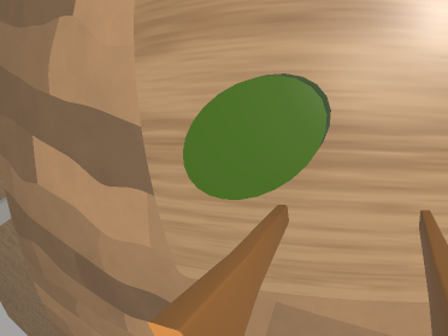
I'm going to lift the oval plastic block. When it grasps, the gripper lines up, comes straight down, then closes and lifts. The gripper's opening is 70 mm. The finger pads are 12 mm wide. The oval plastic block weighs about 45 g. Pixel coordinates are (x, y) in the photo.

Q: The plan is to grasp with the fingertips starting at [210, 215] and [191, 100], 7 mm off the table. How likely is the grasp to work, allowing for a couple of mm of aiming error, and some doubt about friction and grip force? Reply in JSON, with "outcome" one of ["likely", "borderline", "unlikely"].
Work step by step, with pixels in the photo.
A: Way in: clear.
The fingers overlap it by 5 mm from their tips.
They meet a corner or a slope.
That's too steep for friction to hold.
Answer: {"outcome": "unlikely"}
